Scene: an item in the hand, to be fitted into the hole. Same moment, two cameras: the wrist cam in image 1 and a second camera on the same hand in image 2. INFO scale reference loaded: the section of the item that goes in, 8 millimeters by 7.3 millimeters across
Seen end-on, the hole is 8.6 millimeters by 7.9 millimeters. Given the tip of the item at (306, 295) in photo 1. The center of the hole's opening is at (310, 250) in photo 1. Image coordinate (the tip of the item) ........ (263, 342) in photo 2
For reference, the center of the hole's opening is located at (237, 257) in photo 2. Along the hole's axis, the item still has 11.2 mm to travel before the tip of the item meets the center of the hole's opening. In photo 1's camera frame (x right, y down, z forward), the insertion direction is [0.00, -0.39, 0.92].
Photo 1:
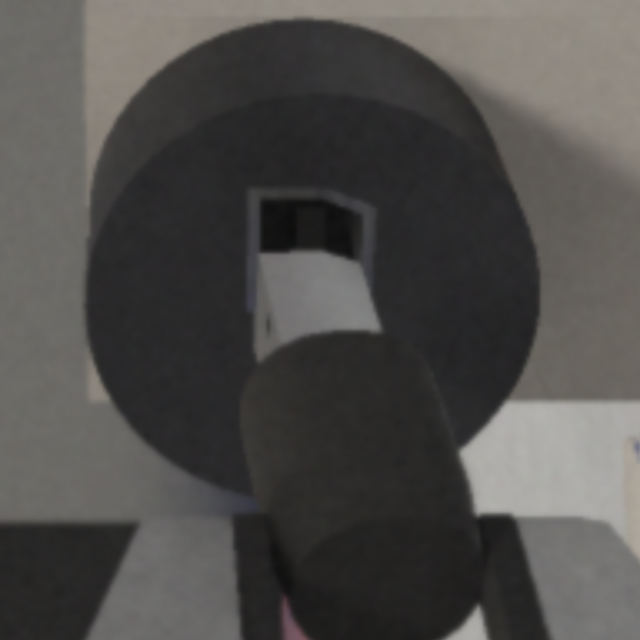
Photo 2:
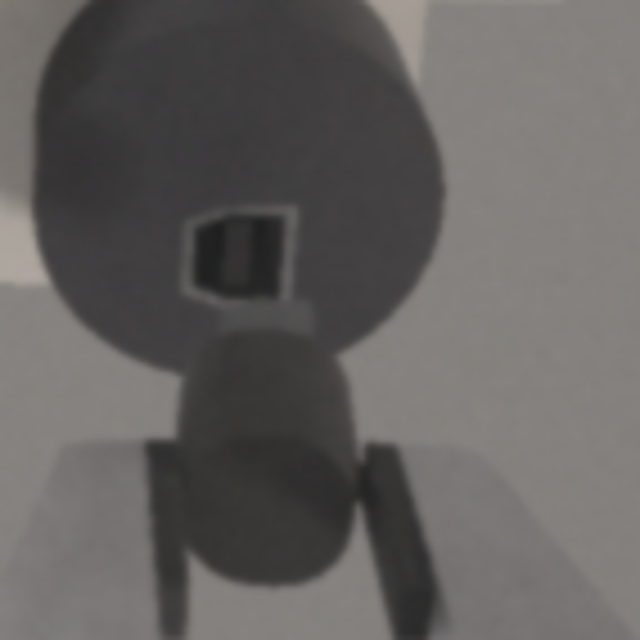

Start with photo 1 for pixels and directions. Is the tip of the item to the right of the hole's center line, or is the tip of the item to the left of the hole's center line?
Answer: Left
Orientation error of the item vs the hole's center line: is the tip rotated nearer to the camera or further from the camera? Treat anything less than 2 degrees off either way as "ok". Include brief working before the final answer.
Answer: If it were straight, the item would be seen about 27° from end-on
It's seen about 37° from end-on
Its tail end leans 37 - 27 = 10° further from the camera, so its tip points nearer to the camera
Final answer: Nearer
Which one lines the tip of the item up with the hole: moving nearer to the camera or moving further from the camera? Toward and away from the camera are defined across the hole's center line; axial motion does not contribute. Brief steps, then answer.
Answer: Photo 1: tip at (306, 295), hole at (310, 250)
Photo 2: tip at (263, 342), hole at (237, 257)
Let g be the gap along the axis, d the offset away from photo 1's camera, and s the offset to the right in photo 1
s ≈ -0.9 mm
In photo 1 it looks 3.1 mm out along the axis: 0.43 g + 0.9 d + 0.01 s = 3.1
In photo 2 it looks 7.3 mm out along the axis: 0.5 g - 0.87 d - 0.02 s = 7.3
Solving: g = 11.2 mm, d = -1.9 mm
Final answer: Further
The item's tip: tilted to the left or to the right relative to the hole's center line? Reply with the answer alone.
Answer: Left
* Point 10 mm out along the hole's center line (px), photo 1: (321, 308)
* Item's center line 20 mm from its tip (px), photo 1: (357, 479)
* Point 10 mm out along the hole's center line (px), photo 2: (248, 317)
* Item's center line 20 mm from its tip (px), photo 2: (265, 447)
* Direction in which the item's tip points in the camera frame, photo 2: [0.09, -0.28, 0.96]
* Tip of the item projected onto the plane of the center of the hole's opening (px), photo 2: (250, 274)
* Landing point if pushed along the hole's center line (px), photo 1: (295, 230)
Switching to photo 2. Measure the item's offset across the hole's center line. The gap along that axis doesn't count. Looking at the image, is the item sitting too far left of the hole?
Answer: No
